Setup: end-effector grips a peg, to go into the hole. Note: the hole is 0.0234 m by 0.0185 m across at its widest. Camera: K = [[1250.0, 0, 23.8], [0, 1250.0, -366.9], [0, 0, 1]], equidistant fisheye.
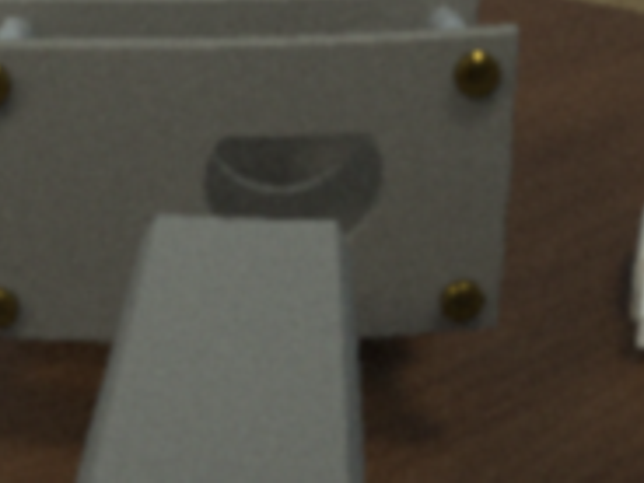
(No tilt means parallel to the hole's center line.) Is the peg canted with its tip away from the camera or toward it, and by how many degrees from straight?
Tip toward the camera, 3°

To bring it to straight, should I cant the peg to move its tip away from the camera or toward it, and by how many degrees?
Tip away from the camera, 3°

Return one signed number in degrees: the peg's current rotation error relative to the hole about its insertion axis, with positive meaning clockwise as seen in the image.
2

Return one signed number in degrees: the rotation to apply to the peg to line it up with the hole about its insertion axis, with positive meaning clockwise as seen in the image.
-2

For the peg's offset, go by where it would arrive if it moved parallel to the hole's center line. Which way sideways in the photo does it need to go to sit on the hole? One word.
right

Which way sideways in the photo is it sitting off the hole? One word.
left

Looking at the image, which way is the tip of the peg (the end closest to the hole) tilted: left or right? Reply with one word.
right

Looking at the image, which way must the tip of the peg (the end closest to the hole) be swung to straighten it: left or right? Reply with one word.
left

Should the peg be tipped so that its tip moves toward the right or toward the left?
Its tip should move toward the left.

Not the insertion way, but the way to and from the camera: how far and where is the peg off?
3.4 mm too close to the camera

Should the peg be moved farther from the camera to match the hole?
Yes
